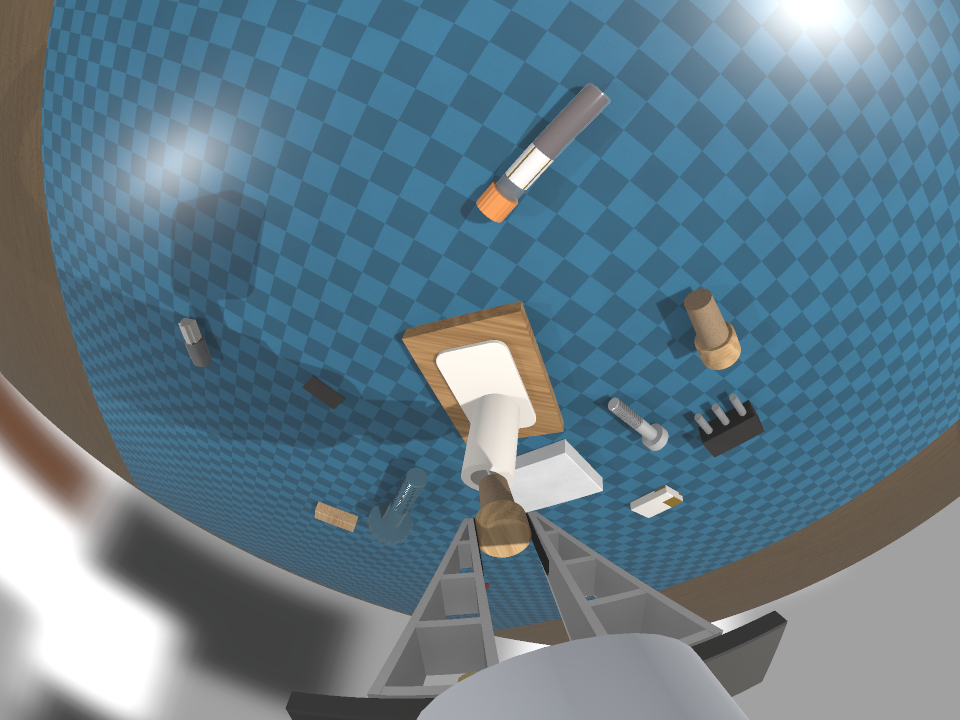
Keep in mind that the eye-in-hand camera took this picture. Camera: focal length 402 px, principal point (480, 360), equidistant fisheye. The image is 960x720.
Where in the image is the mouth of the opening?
(487, 479)
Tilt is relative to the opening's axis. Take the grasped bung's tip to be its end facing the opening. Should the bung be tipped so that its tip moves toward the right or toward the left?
Its tip should move toward the right.
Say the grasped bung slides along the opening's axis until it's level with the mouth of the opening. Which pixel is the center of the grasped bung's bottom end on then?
(494, 478)
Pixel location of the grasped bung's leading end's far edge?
(493, 497)
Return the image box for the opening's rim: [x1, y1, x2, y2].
[470, 470, 504, 487]
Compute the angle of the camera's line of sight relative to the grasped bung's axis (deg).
36
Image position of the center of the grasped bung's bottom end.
(493, 485)
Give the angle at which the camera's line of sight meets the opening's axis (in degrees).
59
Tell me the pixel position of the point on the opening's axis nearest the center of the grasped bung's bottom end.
(486, 486)
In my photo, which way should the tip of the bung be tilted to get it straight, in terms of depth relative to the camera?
Toward the camera
